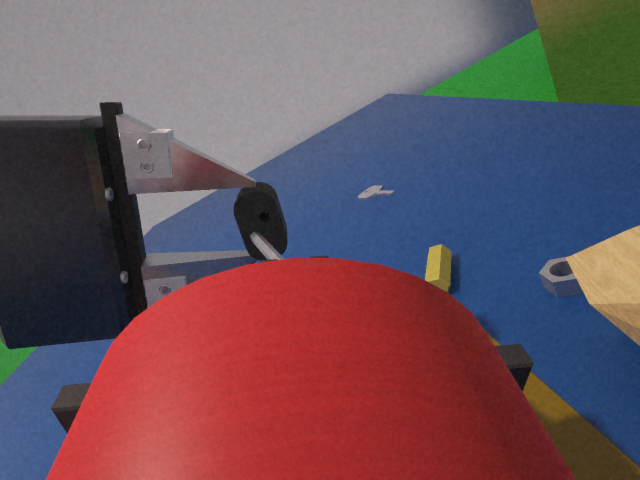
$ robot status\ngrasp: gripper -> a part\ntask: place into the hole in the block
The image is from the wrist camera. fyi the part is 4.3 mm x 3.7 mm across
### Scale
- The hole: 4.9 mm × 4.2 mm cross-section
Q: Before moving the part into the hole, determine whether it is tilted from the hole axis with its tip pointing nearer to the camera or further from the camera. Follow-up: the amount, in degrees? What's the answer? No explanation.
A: 7° further

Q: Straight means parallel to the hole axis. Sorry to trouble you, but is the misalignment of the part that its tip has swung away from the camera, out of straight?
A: Yes

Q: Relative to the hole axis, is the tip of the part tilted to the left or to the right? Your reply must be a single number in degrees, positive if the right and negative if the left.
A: -18

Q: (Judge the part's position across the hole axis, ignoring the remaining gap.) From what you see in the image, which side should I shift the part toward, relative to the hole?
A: The right

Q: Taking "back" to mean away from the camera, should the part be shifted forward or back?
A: forward
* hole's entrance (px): (264, 217)
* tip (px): (255, 236)
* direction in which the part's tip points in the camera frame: [-0.40, -0.29, 0.87]
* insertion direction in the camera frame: [-0.09, -0.37, 0.92]
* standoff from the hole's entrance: 10.3 mm
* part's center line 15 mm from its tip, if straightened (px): (252, 251)
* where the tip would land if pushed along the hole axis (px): (256, 227)
